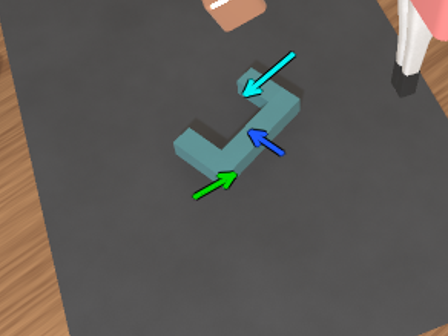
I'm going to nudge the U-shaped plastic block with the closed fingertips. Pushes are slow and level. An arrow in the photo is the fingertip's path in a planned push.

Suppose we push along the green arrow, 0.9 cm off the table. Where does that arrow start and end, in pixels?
From [195, 196] to [233, 175]

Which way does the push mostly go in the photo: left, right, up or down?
right

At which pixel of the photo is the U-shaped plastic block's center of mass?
[244, 130]

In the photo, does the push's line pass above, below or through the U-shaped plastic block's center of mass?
Below it

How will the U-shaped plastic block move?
It slides, and turns counterclockwise by about 10° (seen from above).
